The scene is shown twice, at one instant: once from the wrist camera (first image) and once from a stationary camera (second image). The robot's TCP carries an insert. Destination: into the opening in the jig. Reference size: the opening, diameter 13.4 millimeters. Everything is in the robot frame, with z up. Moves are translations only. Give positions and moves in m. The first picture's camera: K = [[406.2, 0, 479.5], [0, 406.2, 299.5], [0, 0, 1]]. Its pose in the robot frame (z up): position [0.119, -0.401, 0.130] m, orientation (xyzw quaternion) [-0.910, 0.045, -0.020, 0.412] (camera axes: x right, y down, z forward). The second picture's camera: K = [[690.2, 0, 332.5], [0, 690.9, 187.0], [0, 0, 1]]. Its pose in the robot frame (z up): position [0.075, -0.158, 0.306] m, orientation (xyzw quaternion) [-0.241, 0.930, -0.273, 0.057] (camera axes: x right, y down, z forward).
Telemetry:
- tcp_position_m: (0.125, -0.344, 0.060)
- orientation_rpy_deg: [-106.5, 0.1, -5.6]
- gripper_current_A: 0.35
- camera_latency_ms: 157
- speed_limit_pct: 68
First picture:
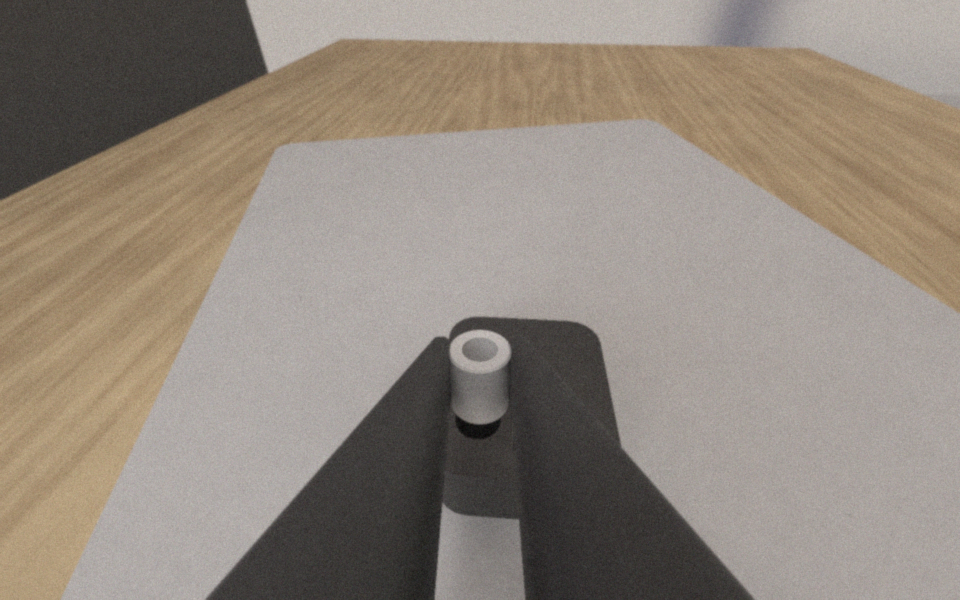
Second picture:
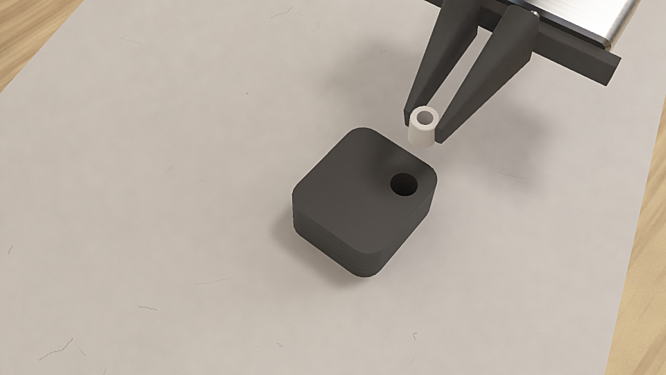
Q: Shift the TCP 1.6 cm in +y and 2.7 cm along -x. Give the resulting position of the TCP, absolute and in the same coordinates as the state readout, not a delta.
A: (0.098, -0.328, 0.060)
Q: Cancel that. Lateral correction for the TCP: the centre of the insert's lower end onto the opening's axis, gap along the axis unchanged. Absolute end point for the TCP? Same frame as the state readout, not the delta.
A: (0.126, -0.333, 0.060)
